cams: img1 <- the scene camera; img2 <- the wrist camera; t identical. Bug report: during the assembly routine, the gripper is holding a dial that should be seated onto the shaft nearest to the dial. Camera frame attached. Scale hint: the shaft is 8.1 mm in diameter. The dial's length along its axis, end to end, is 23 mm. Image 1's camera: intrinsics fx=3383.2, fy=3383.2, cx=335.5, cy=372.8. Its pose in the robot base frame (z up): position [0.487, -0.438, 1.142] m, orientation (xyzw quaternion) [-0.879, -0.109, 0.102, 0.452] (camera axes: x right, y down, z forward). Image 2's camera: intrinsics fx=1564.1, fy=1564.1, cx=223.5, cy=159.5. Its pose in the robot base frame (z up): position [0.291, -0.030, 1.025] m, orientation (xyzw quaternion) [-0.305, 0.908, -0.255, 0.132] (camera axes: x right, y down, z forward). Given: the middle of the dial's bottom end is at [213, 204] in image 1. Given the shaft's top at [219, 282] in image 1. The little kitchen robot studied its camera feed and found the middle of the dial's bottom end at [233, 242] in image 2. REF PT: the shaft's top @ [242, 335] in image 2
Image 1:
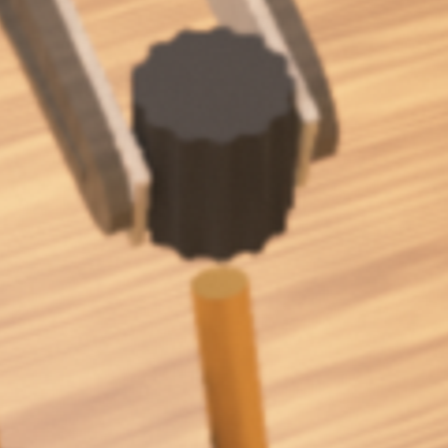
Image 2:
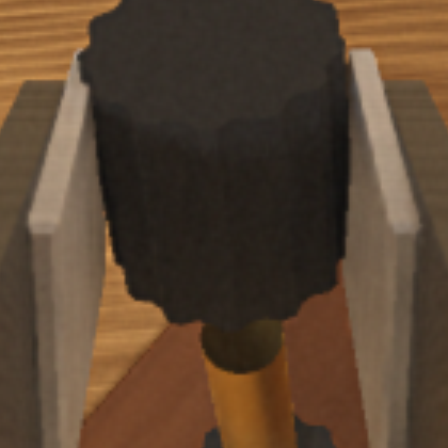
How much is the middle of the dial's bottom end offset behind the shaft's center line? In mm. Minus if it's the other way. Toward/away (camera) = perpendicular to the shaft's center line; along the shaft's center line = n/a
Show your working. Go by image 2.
Image 2: lower end at [233, 242], shaft at [242, 335]
Image 1: lower end at [213, 204], shaft at [219, 282]
Let g be the gap along the axis, d the offset away from image 2's camera, and s the offset to the right in image 2
s ≈ 0.6 mm
In image 2 it looks 8.4 mm out along the axis: 0.45 g + 0.89 d = 8.4
In image 1 it looks 10.4 mm out along the axis: 0.84 g - 0.5 d - 0.22 s = 10.4
Solving: g = 14.0 mm, d = 2.4 mm
Final answer: 2.4
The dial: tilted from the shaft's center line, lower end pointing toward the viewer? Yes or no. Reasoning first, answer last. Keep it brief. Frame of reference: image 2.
If it were straight, the dial would be seen about 30° from end-on
It's seen about 46° from end-on
Its rear end leans 46 - 30 = 16° away from the viewer, so its lower end points toward the viewer
Final answer: Yes
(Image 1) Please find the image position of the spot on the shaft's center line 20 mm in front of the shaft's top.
[204, 157]
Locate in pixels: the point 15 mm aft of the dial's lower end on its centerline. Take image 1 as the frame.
[213, 125]
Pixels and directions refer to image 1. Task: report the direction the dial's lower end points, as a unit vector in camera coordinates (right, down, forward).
[-0.02, 0.65, 0.76]
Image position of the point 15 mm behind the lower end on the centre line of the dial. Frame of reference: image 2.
[218, 114]
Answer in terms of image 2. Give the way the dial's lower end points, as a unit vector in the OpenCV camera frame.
[0.08, 0.75, 0.66]
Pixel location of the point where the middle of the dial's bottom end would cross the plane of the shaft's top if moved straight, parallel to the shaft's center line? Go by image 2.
[244, 313]
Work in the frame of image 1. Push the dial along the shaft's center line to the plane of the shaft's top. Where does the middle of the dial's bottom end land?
[223, 291]
